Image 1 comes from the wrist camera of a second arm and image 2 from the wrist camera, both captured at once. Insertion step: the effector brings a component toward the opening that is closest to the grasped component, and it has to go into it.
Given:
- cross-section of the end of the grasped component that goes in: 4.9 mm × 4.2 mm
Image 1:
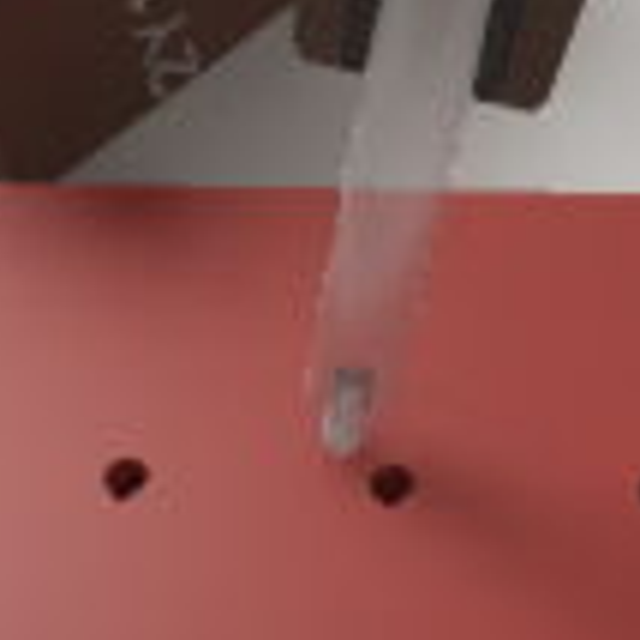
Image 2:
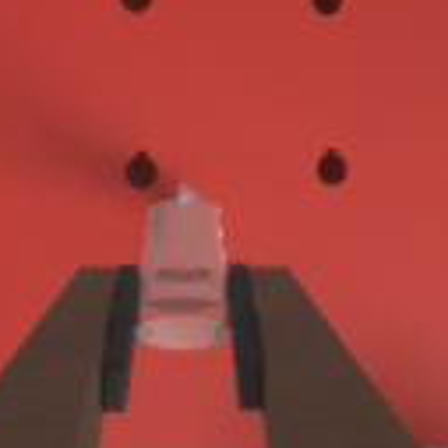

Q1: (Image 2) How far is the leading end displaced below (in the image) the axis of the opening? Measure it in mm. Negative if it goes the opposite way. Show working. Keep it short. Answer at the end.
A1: Leading end at (184, 203), opening at (141, 172)
Gap along the axis ≈ 1.3 mm
Pushed straight in, it lands at (181, 203)
Its miss has a component of 30.8 px down in the image
Scale that way ≈ 7.05 px/mm
Offset = 30.8 / 7.05 = 4.4 mm
So: +4.4

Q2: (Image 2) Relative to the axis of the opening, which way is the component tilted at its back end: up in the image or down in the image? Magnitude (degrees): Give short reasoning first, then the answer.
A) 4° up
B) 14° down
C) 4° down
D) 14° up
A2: Leading end at (184, 203)
50 mm back along its center line: (183, 293)
If it were straight, that would be at (300, 183)
The difference has a component of 109.8 px down in the image
At about 9.37 px/mm, that's 109.8 / 9.37 = 11.7 mm
Its back end leans asin(11.7 / 50) = 14° that way, so its leading end points up in the image
So: B
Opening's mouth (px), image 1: (391, 483)
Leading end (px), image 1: (341, 439)
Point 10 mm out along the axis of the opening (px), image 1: (382, 427)
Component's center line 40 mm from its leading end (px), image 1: (412, 115)
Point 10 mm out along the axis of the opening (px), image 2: (158, 167)
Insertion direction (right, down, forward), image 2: [-0.25, 0.00, 0.97]
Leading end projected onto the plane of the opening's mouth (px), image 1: (343, 446)

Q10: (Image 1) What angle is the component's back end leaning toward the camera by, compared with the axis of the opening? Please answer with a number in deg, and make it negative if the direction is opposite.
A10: -9

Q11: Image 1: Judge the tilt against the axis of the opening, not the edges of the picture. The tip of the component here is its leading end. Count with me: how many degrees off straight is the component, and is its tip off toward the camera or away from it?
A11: 9 degrees, toward the camera.
